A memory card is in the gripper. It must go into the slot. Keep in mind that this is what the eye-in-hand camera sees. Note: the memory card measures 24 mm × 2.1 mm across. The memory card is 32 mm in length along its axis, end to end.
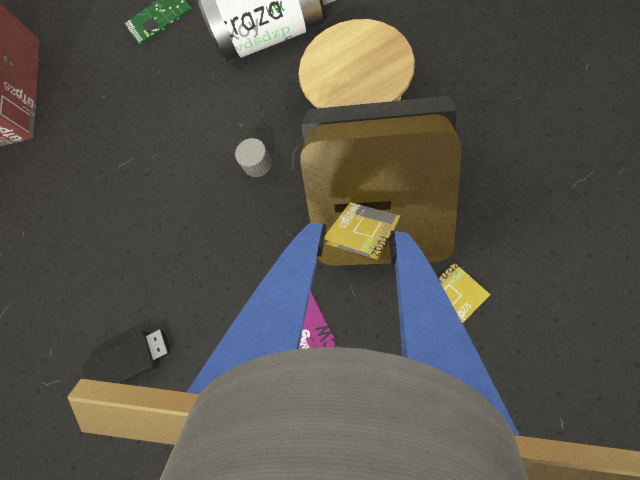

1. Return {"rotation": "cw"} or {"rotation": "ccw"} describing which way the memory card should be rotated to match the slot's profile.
{"rotation": "ccw"}

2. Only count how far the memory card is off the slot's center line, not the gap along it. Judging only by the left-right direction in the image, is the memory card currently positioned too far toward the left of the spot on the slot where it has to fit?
No

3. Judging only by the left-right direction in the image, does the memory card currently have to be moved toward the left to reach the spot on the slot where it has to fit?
Yes

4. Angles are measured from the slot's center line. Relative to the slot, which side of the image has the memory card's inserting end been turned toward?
Right

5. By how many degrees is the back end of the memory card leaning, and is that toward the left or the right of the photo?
19°, toward the left.

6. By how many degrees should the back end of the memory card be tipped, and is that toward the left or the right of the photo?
19°, toward the right.
